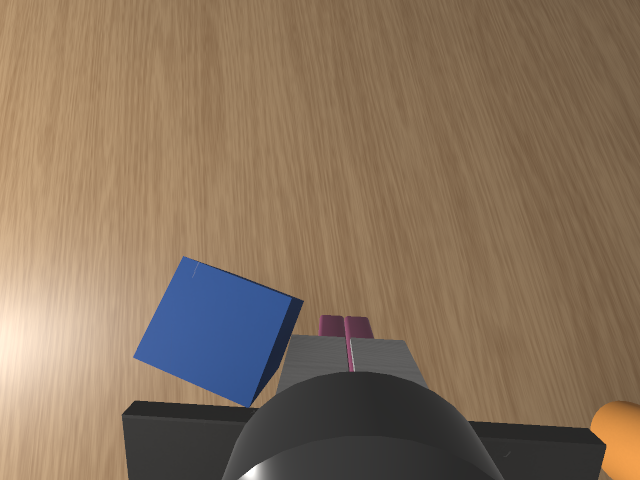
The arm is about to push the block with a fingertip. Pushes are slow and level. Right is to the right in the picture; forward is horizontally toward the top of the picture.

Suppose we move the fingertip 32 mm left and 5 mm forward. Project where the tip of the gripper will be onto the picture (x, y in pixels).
[281, 325]

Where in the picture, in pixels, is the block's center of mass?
[239, 322]

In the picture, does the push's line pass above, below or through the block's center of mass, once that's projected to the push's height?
Through it

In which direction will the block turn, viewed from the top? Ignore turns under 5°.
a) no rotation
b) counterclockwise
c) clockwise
a
